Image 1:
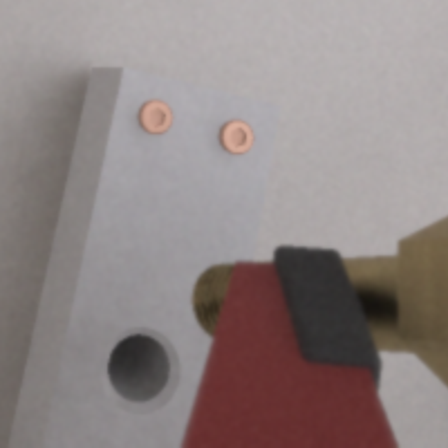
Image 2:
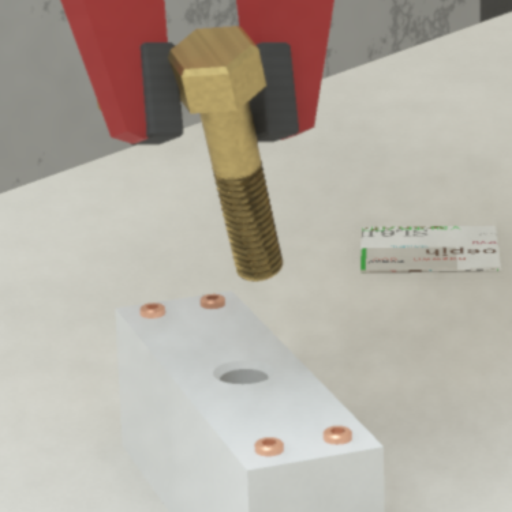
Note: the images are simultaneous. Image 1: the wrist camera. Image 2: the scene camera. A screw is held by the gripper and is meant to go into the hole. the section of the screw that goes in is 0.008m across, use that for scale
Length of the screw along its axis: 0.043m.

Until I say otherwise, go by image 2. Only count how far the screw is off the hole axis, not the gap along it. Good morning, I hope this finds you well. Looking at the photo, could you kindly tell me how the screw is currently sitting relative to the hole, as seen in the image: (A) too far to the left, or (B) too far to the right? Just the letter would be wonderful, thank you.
B
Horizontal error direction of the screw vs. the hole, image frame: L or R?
R
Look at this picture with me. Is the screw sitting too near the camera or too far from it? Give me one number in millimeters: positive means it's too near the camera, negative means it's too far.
+13.4 mm
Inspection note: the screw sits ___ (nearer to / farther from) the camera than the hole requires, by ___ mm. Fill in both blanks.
Nearer to, 13.4 mm
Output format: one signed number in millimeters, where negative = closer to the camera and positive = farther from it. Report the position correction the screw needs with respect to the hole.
13.4
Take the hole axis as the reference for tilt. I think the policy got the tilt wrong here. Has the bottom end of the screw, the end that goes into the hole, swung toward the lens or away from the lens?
away
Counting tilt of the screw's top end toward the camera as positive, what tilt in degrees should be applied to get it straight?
-18°
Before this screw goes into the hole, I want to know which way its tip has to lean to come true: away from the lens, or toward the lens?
Toward the lens
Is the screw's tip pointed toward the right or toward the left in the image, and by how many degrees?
Toward the right, 8°
